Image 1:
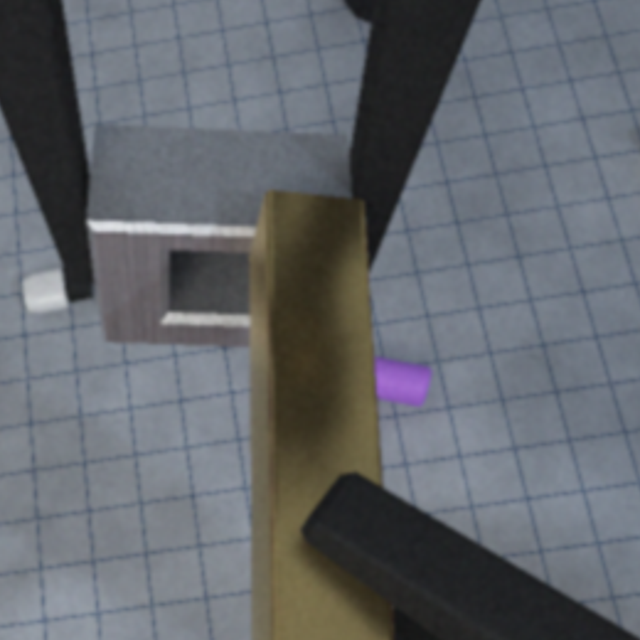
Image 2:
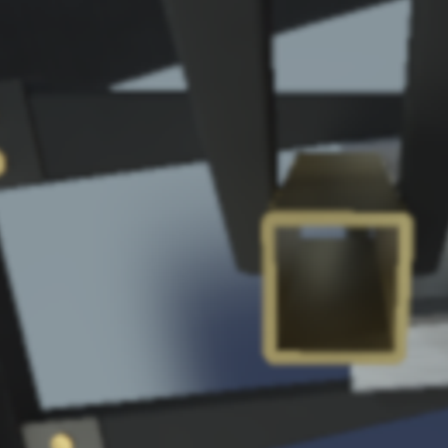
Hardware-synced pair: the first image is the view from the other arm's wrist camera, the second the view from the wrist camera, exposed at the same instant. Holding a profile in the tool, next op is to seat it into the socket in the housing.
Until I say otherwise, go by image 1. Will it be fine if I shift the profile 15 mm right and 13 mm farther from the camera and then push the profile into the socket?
Not yet. That move goes the wrong way. Twist the profile 5° counterclockwise, as seen from its back end. Shift the profile 15 mm left and 13 mm farther from the camera. Then guide it straight in.

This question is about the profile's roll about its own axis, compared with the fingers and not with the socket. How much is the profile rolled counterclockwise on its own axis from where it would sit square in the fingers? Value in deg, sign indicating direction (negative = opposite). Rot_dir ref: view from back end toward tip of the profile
0
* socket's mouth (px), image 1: (215, 290)
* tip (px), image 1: (304, 231)
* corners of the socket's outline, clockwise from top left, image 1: (167, 255), (267, 259), (257, 322), (167, 318)
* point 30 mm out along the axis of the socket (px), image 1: (213, 444)
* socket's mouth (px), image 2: (425, 271)
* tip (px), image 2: (337, 198)
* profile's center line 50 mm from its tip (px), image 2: (337, 239)
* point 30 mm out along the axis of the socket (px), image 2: (438, 303)
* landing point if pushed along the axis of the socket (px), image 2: (337, 198)
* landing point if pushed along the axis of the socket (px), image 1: (304, 230)

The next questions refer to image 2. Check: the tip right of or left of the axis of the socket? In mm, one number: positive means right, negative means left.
-16

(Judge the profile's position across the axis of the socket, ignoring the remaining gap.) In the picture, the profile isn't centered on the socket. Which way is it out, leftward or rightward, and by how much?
Leftward, 16 mm

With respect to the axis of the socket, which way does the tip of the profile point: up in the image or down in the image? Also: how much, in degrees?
0°
